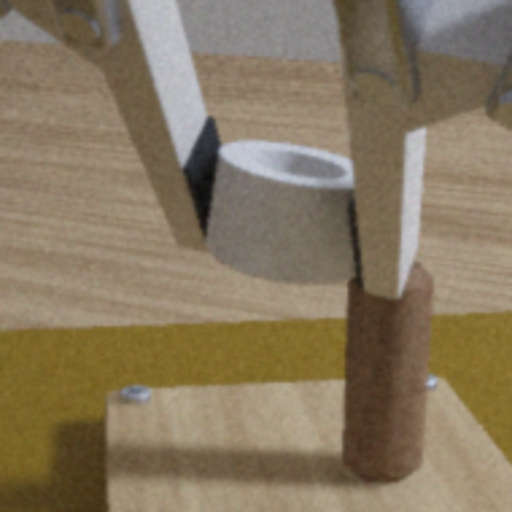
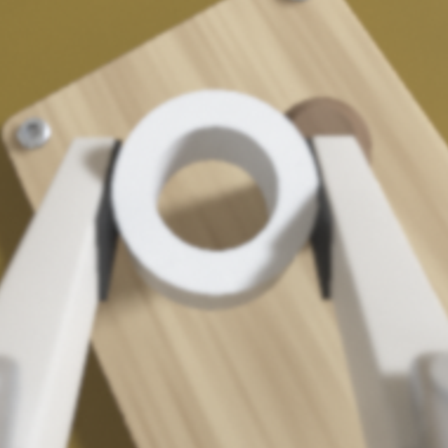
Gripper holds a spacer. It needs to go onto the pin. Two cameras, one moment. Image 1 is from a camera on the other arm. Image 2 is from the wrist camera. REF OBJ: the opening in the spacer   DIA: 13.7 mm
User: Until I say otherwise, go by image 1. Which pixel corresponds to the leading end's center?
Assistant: (281, 258)
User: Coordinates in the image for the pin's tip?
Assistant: (391, 264)
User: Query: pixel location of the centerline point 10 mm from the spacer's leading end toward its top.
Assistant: (294, 189)
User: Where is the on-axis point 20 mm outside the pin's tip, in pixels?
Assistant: (397, 125)
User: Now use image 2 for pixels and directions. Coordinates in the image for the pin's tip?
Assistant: (321, 138)
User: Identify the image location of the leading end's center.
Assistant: (211, 215)
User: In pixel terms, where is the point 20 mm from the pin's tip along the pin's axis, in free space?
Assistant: (316, 81)
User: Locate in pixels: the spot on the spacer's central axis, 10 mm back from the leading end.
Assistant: (214, 195)
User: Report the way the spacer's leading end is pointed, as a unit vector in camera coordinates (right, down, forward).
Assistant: [-0.03, 0.45, 0.89]
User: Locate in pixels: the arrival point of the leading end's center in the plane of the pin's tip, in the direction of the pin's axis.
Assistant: (214, 219)
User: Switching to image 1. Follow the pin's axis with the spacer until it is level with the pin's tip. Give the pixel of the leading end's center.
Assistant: (281, 271)
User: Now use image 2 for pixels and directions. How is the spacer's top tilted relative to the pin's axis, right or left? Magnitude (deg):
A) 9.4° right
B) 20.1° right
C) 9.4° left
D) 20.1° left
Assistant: A
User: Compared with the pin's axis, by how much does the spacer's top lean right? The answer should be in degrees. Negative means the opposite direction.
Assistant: 9.4
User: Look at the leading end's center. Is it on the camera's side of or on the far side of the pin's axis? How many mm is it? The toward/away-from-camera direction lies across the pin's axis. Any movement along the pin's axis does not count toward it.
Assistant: 5.8 mm to the camera's side
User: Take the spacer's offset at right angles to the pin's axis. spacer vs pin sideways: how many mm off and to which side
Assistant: 15.6 mm, left
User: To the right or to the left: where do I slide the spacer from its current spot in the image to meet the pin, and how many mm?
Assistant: To the right, 15.6 mm
